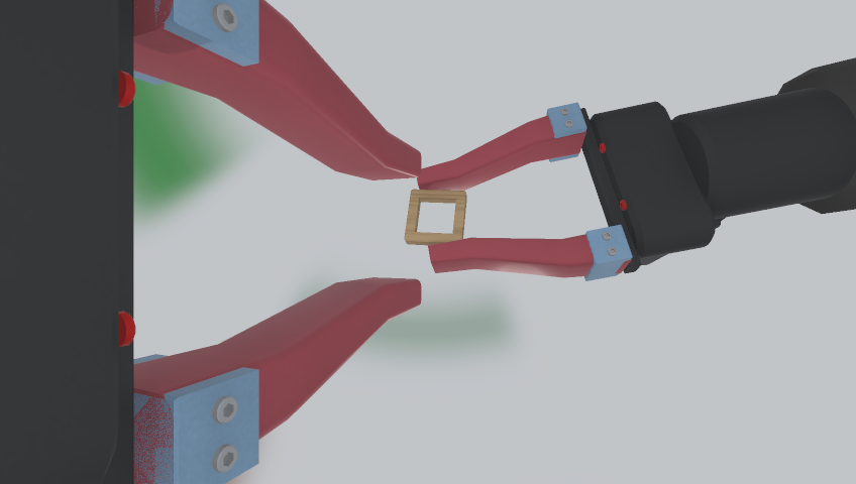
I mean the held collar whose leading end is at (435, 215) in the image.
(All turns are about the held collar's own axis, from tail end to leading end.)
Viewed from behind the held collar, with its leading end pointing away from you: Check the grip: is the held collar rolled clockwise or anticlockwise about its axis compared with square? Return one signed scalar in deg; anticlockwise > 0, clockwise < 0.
15

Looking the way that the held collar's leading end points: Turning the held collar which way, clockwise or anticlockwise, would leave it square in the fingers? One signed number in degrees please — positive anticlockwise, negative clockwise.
-15

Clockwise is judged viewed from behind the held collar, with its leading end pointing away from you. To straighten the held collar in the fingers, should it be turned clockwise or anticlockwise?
clockwise

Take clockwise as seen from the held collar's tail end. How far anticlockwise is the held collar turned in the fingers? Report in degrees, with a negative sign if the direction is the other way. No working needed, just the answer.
15
